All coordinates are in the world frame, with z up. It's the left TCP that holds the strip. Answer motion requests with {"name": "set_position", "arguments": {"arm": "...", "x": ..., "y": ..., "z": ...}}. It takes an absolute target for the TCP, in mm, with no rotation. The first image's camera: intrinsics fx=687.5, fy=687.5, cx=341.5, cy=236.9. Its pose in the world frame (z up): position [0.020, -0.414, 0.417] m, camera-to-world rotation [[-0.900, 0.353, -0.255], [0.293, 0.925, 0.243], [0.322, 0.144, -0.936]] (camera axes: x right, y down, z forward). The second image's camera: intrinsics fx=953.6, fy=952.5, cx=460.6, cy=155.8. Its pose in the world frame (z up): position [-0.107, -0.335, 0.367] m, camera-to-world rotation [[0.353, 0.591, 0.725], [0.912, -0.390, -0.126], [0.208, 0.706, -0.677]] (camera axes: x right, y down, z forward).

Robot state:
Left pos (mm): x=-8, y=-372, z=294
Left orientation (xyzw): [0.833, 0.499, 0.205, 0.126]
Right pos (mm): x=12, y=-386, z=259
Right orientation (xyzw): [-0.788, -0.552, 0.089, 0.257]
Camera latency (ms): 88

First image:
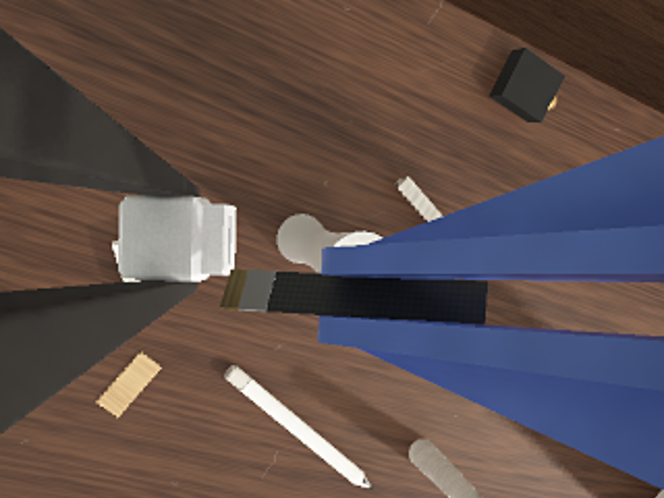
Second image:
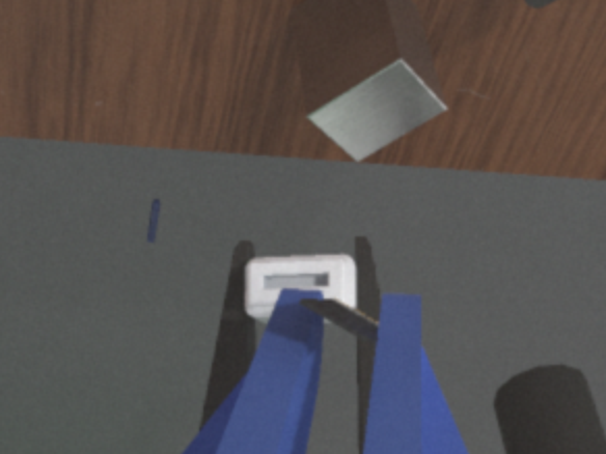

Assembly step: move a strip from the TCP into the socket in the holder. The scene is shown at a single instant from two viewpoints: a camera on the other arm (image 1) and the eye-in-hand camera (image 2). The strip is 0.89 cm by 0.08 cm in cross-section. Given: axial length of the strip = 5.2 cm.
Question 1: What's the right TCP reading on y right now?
-386 mm
